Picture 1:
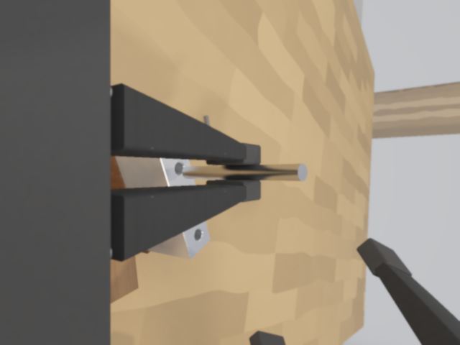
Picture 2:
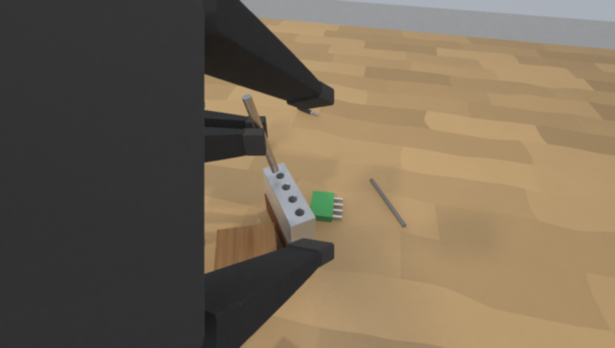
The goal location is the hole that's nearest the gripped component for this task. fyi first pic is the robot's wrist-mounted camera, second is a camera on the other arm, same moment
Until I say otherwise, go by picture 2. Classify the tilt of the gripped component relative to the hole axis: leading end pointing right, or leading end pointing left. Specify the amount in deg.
Right, 12 degrees
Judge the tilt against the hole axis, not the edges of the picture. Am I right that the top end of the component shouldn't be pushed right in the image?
No
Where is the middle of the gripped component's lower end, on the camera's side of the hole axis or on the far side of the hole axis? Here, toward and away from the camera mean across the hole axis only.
Camera's side
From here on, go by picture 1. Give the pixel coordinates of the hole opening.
(179, 168)
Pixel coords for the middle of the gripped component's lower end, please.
(187, 172)
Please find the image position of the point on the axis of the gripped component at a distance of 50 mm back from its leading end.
(259, 172)
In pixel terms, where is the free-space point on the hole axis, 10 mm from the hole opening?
(193, 168)
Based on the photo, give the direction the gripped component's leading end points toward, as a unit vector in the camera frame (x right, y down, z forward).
[-0.71, 0.00, 0.71]
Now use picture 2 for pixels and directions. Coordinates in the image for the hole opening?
(280, 175)
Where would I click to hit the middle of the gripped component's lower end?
(275, 170)
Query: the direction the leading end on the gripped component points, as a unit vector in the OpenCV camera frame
[0.19, 0.68, 0.70]
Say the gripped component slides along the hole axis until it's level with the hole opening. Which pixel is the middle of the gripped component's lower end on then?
(275, 177)
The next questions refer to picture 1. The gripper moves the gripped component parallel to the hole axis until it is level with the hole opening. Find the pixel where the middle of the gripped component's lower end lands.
(175, 172)
